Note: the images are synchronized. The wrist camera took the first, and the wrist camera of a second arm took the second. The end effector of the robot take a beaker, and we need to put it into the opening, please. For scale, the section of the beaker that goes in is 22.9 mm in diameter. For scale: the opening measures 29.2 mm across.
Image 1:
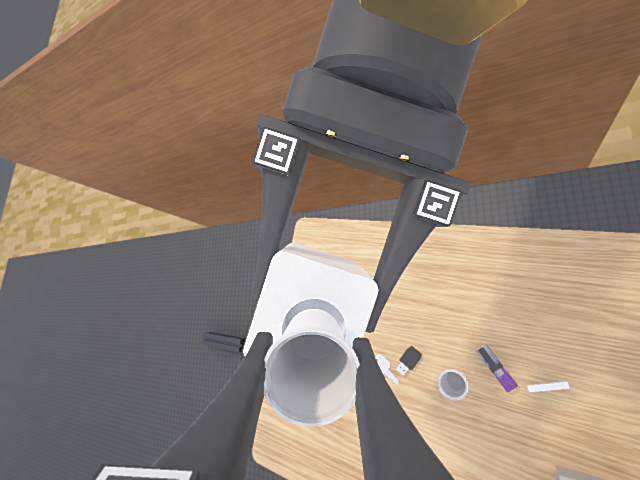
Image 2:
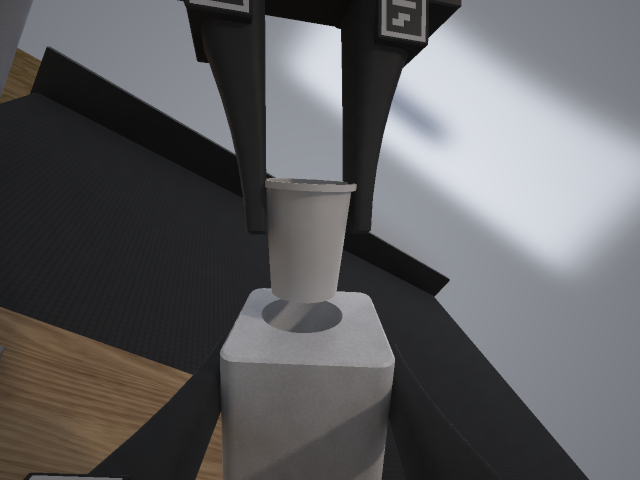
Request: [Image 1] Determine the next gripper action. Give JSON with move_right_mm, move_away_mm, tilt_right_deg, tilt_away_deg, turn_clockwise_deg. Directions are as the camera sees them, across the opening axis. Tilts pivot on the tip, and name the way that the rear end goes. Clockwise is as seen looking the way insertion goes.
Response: {"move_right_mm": 0.0, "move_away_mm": 1.2, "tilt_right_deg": 0, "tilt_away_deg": 0, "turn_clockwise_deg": 0}
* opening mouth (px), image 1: [313, 330]
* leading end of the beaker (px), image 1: [313, 335]
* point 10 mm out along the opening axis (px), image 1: [313, 338]
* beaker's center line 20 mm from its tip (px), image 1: [312, 354]
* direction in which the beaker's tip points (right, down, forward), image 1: [0.00, -0.06, 1.00]
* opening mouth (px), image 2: [302, 312]
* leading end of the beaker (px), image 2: [304, 289]
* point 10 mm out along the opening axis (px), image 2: [303, 286]
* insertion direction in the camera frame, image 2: [-0.05, 0.97, 0.22]
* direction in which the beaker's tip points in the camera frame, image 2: [-0.05, 0.97, 0.22]
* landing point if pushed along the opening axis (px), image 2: [303, 314]
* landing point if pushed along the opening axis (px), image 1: [314, 328]
